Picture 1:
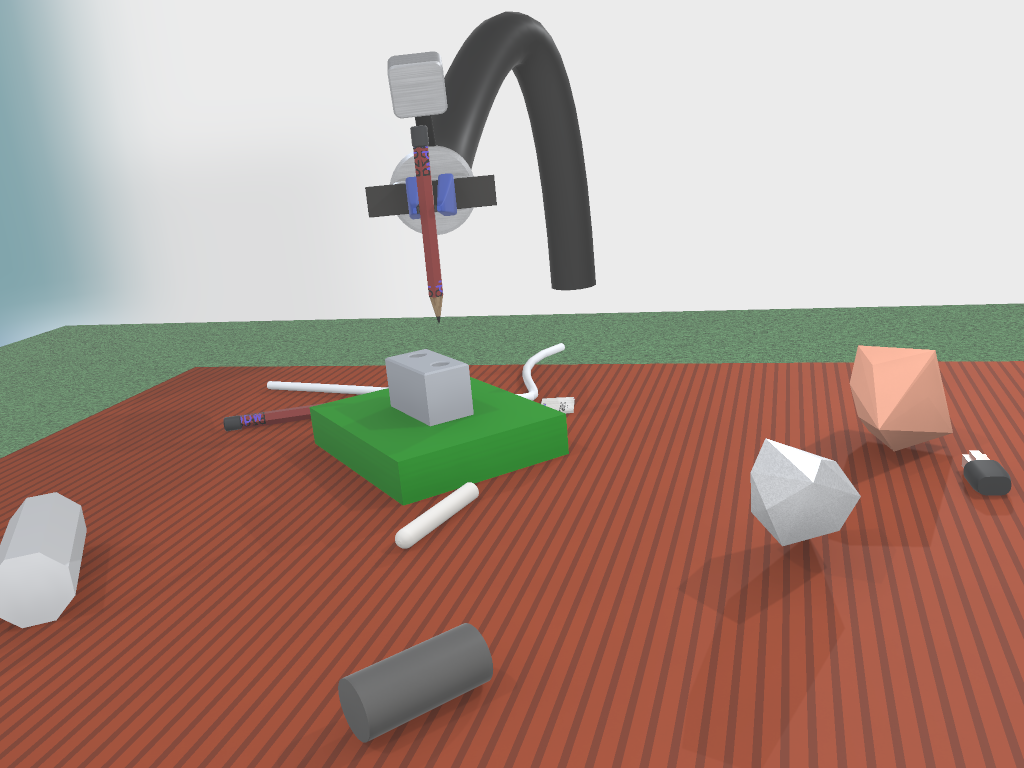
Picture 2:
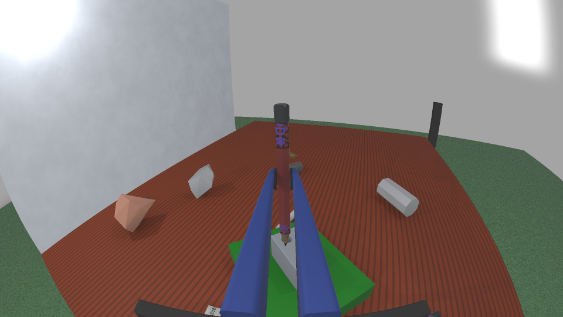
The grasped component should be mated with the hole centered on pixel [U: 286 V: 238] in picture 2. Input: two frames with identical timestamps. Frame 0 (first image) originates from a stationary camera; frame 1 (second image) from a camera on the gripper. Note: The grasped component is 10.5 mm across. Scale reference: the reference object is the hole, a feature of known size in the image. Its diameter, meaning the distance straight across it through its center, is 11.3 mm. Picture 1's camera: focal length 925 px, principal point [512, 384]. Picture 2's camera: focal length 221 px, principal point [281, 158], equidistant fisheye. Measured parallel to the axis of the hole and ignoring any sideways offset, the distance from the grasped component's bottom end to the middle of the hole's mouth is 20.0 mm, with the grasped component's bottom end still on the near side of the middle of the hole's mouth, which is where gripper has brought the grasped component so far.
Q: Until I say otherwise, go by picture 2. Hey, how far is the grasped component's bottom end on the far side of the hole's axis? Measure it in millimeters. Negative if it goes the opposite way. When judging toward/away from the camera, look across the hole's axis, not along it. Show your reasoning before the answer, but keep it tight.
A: Picture 2: leading end at [285, 245], hole at [286, 238]
Picture 1: leading end at [438, 322], hole at [440, 363]
Let g be the gap along the axis, d the offset away from picture 2's camera, and s the offset to the right in picture 2
s ≈ -1.3 mm
In picture 2 it looks -6.3 mm out along the axis: 0.72 g + 0.7 d = -6.3
In picture 1 it looks 26.8 mm out along the axis: 0.97 g - 0.25 d + 0.01 s = 26.8
Solving: g = 20.0 mm, d = -29.6 mm
So: -29.6
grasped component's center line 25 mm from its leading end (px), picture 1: [435, 285]
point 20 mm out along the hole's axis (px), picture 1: [436, 332]
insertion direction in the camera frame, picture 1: [0.09, 0.96, 0.28]
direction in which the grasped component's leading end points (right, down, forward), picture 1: [0.08, 0.95, 0.30]
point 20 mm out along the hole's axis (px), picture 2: [286, 224]
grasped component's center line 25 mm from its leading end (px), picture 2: [285, 224]
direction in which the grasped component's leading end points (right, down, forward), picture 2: [0.03, 0.93, 0.38]
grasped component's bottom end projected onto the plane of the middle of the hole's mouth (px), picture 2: [285, 259]
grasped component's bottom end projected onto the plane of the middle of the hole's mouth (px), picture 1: [442, 352]
